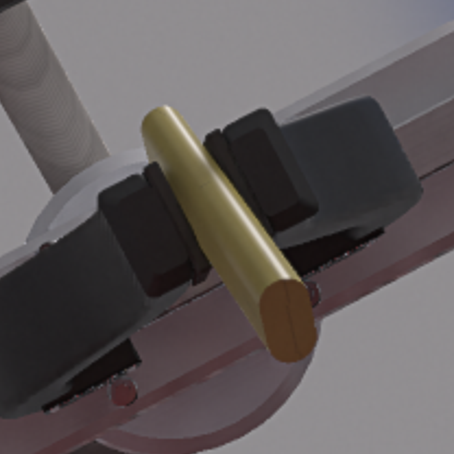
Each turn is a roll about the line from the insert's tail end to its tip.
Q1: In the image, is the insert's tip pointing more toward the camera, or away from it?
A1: Toward

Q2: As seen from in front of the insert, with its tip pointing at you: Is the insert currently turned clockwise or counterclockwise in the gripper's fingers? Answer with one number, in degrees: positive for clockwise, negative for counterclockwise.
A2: 10
